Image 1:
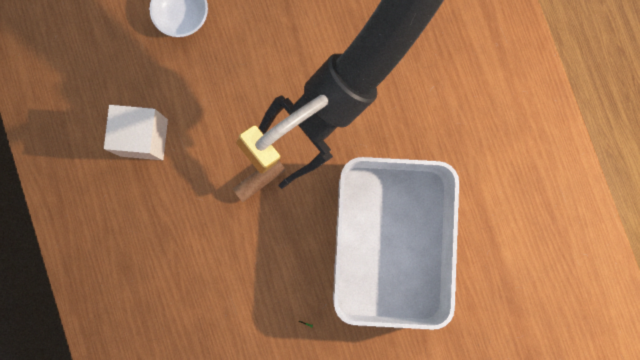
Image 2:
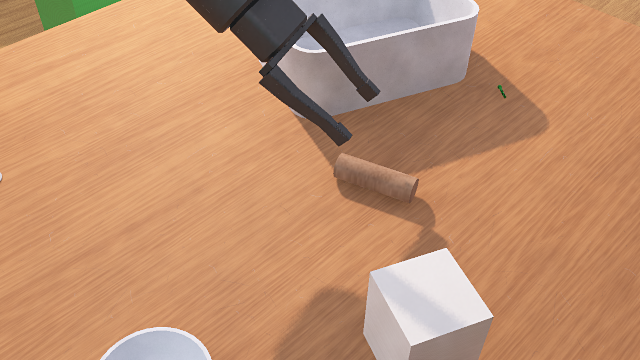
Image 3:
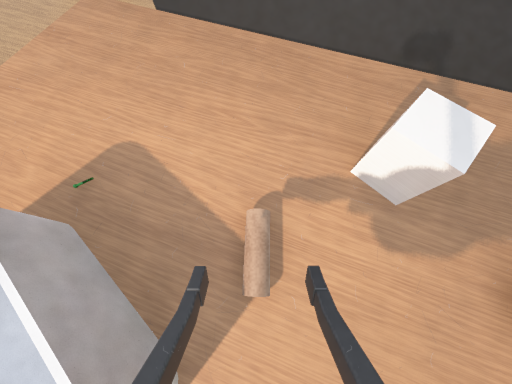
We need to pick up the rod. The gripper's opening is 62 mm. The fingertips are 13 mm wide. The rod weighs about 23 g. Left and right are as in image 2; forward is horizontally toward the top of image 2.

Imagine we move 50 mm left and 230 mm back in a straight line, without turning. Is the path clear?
Yes.
